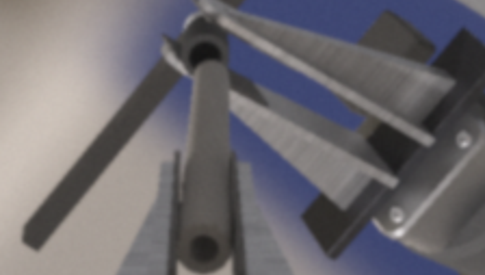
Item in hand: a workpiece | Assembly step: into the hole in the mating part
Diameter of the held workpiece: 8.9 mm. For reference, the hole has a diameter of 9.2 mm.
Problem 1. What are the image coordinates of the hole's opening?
[205, 57]
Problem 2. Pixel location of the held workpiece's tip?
[211, 77]
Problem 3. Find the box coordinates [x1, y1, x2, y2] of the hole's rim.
[188, 41, 222, 73]
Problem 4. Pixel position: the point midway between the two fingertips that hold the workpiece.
[204, 181]
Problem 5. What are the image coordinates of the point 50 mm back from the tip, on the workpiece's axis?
[208, 148]
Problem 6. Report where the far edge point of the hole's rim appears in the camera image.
[205, 73]
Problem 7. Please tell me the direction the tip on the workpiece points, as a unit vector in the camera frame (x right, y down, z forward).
[0.01, -0.16, 0.99]
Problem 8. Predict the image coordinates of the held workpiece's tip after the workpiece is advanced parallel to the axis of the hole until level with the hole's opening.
[211, 63]
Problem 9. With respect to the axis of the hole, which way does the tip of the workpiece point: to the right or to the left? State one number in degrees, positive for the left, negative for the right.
-1
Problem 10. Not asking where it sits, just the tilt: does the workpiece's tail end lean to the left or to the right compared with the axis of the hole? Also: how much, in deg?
left, 1°
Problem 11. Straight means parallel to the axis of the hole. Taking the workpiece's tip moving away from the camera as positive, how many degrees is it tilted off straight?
3°
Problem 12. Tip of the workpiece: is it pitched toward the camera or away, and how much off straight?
Away, 3°
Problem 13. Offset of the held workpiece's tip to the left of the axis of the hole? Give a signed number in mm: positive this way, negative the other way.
-2
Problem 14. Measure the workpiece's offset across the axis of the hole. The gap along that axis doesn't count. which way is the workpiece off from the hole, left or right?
right
